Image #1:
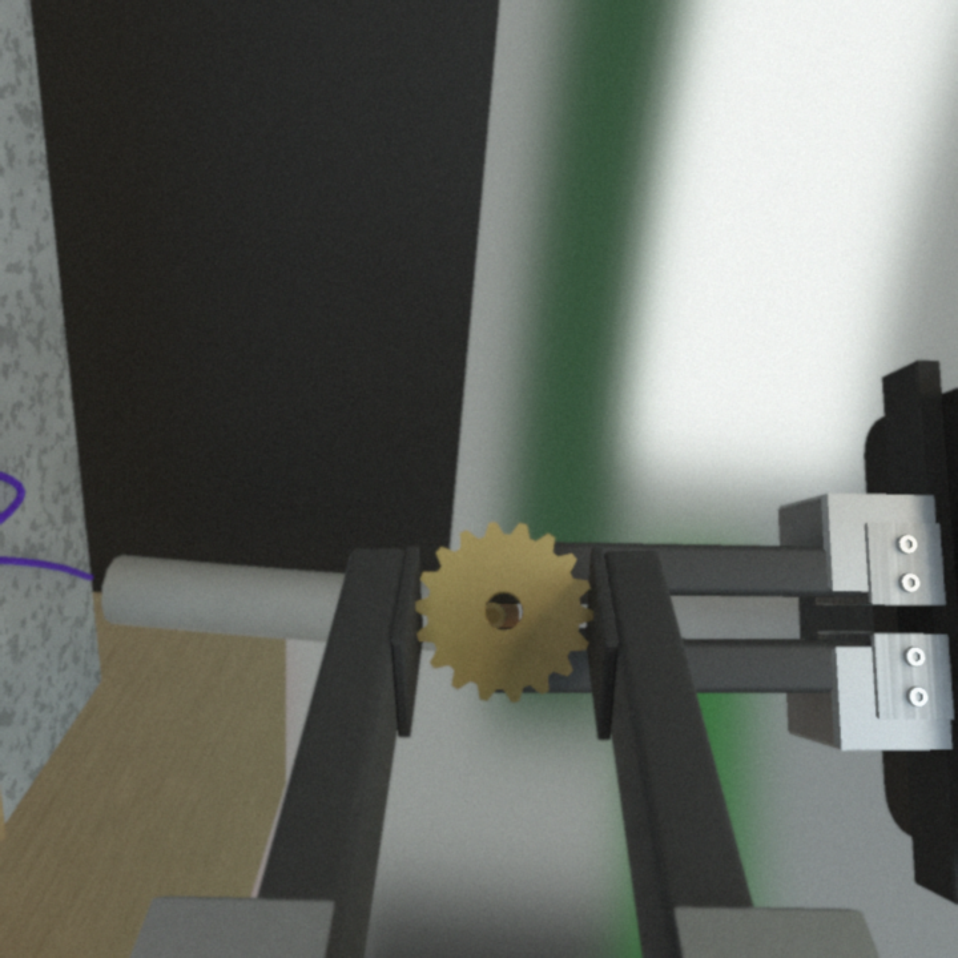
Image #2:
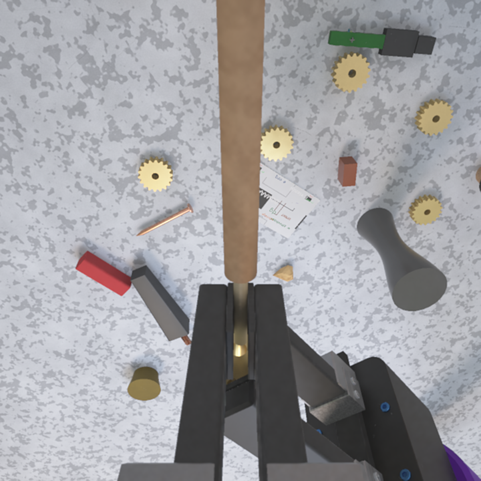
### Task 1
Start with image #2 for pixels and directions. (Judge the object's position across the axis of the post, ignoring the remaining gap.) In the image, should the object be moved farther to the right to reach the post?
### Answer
Yes
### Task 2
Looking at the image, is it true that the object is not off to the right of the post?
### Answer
Yes
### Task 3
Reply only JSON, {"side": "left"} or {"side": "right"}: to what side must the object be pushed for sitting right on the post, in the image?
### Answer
{"side": "right"}
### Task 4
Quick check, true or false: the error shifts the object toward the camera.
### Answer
True
